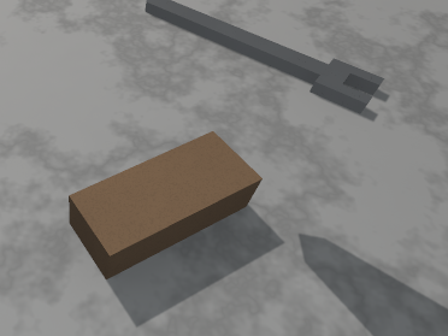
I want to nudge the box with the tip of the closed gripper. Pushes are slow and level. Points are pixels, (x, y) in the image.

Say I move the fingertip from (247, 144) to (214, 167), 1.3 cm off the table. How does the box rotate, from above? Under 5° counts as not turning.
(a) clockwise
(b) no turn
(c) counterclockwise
b
